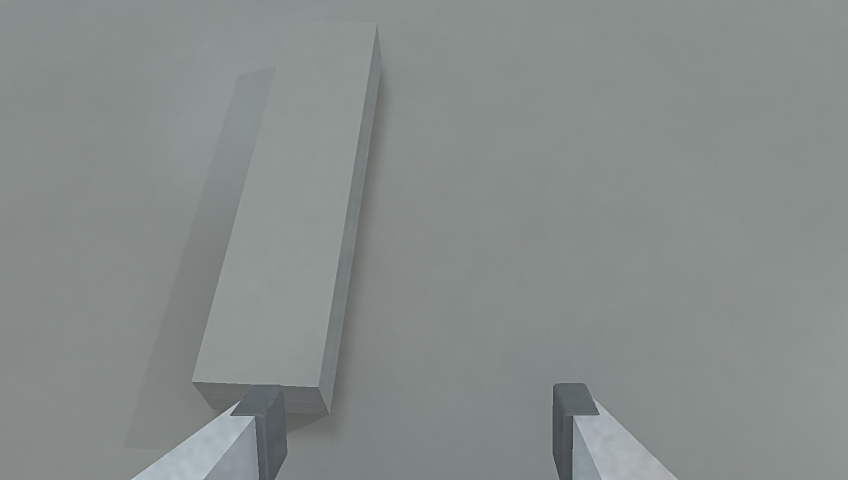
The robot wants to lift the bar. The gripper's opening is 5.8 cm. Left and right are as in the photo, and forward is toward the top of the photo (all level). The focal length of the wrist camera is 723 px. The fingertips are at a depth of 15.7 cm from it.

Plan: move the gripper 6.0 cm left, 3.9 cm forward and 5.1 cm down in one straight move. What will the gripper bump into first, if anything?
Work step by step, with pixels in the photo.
Path of the gripper's tip: (417, 420) to (235, 362)
Height above the table: 8.6 cm to 3.6 cm
Nothing is in the way.
Answer: Nothing
